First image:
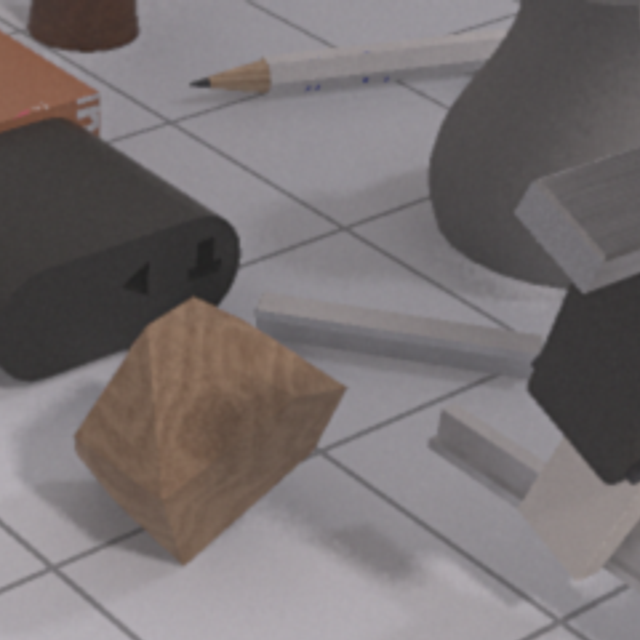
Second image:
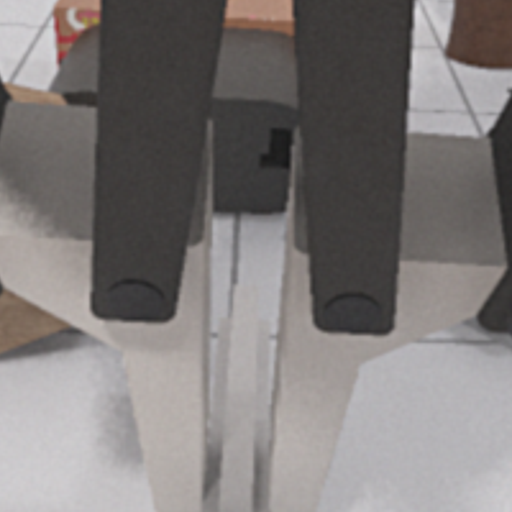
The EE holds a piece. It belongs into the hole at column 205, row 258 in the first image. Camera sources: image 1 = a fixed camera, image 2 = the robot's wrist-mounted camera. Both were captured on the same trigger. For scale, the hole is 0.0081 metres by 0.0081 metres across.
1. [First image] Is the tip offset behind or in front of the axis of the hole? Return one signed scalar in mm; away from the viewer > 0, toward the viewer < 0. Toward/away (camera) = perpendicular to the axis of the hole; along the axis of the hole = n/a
-6.3

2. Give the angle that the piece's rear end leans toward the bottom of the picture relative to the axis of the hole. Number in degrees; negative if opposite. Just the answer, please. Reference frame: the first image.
0.0

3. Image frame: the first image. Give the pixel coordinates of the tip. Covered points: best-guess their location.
(444, 422)

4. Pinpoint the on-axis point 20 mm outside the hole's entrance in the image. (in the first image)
(272, 303)

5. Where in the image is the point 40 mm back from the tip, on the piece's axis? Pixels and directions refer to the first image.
(619, 540)

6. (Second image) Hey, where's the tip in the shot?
(245, 307)

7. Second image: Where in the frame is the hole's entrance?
(280, 148)

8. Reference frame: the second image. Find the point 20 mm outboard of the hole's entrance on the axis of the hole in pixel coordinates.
(280, 189)

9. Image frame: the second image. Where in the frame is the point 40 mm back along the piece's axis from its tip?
(236, 485)

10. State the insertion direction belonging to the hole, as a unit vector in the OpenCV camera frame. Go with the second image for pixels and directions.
[-0.06, -0.56, 0.83]

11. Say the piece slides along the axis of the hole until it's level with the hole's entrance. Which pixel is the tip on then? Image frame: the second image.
(254, 128)

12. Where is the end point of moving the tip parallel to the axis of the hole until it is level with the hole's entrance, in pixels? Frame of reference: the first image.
(184, 248)
